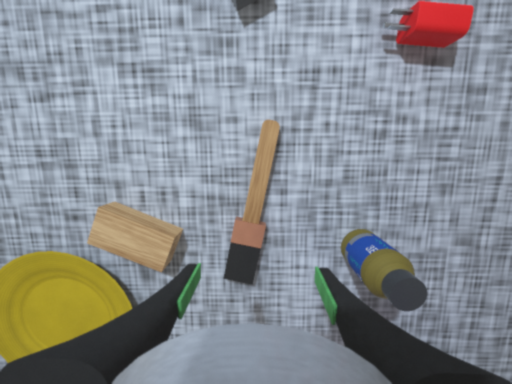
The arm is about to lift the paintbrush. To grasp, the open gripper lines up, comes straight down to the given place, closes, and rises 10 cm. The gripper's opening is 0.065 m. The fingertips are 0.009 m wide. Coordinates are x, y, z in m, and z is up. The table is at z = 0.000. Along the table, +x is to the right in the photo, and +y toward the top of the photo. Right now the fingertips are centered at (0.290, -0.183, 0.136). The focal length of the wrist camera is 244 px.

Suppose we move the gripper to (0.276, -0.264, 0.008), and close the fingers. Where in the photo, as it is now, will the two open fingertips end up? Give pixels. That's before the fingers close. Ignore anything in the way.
(218, 282) and (275, 284)

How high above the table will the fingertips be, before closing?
0.008 m

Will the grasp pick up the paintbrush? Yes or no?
No

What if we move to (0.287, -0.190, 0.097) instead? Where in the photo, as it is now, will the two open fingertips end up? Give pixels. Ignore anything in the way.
(210, 254) and (298, 257)

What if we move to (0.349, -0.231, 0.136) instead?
(302, 345) and (411, 349)

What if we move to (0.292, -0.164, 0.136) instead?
(203, 239) and (319, 243)

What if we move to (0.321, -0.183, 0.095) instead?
(256, 243) and (345, 246)
